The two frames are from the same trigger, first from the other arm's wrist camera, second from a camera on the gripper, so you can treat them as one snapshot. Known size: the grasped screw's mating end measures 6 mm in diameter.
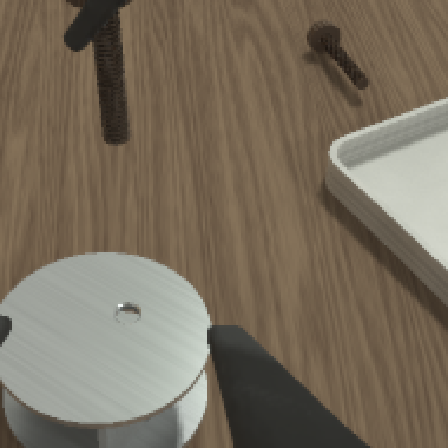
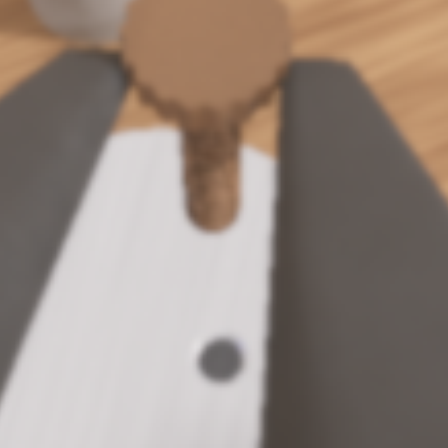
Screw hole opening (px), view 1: (127, 313)
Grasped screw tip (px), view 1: (117, 138)
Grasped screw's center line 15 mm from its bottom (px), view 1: (110, 78)
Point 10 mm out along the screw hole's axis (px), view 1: (126, 286)
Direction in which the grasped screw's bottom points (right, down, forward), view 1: [0.11, 0.66, 0.75]
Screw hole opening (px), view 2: (220, 358)
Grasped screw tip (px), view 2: (212, 208)
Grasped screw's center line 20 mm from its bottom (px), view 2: (209, 127)
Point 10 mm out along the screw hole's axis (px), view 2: (219, 336)
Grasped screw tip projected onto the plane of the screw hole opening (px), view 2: (220, 356)
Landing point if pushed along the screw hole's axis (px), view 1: (126, 312)
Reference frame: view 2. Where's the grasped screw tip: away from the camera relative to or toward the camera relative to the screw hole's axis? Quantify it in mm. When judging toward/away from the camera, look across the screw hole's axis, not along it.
0 mm
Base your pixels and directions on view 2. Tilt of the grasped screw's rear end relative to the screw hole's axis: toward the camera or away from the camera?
Away
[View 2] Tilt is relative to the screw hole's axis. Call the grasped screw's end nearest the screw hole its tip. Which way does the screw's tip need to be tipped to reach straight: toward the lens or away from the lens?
Away from the lens, by 2.0°.
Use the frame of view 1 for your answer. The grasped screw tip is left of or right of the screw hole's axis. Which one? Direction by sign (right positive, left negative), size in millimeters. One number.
0
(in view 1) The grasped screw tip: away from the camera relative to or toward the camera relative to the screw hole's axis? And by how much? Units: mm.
0 mm
